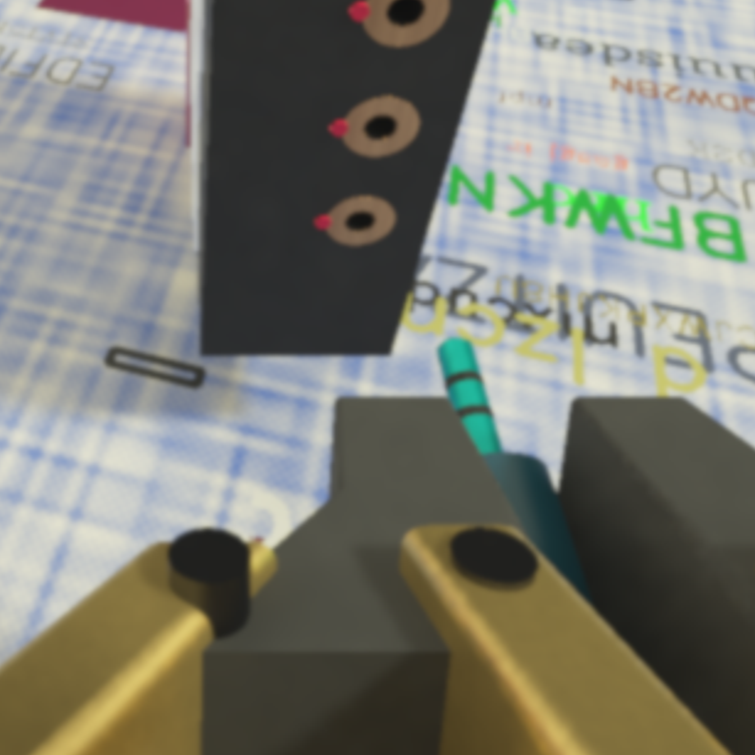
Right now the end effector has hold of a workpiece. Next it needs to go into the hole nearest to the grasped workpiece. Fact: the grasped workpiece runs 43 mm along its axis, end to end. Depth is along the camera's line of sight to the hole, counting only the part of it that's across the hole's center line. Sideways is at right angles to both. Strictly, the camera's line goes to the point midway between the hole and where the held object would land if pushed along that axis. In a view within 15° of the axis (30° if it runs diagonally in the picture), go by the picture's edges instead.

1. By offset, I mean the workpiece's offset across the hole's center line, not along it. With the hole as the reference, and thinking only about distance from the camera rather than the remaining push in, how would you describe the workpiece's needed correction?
Closer to the camera
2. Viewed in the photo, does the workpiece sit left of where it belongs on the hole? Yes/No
No
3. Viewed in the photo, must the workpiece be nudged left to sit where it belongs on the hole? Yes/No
Yes
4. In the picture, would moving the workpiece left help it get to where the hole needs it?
Yes
